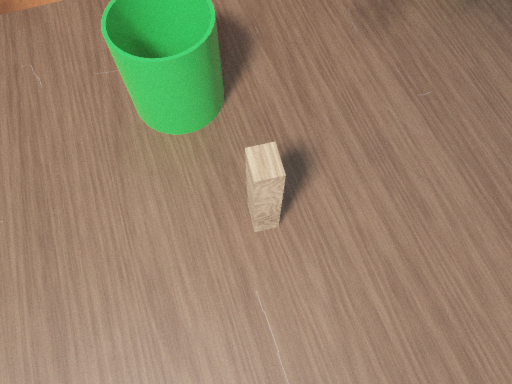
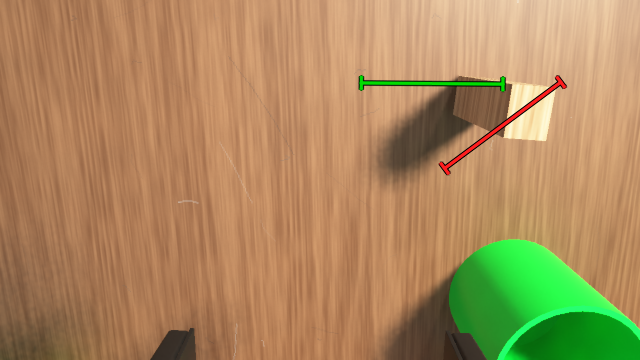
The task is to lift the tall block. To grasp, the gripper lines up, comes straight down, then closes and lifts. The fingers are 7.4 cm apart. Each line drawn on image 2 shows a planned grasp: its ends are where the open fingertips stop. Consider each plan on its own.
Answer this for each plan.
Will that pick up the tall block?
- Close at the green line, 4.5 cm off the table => No.
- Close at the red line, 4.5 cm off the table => No.
